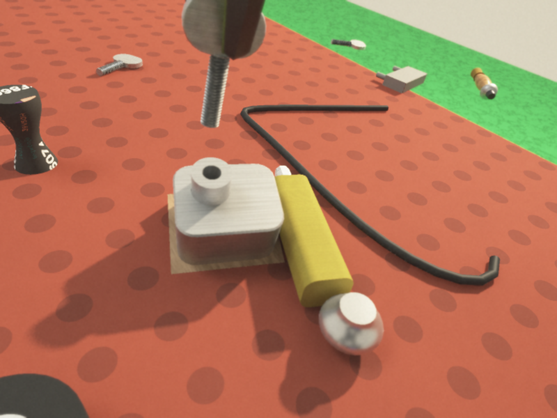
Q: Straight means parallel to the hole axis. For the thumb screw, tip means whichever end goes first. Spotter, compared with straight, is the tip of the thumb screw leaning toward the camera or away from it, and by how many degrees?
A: Toward the camera, 15°
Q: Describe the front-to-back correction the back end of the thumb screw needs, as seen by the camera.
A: Leaning toward the camera
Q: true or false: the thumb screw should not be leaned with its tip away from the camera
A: false
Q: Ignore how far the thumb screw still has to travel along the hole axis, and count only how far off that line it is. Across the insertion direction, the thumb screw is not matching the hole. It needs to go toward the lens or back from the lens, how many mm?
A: Toward the lens, 1 mm.
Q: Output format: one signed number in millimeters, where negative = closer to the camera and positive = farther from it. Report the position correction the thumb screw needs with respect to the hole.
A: -1
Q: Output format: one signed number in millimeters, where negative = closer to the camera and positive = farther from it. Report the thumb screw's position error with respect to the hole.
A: 1
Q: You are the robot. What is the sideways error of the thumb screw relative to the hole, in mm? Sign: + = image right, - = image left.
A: -2 mm
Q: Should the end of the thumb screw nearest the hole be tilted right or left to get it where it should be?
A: right
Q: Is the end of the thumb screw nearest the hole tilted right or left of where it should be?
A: left
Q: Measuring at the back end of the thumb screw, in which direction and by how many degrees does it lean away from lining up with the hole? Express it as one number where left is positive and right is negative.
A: -5°
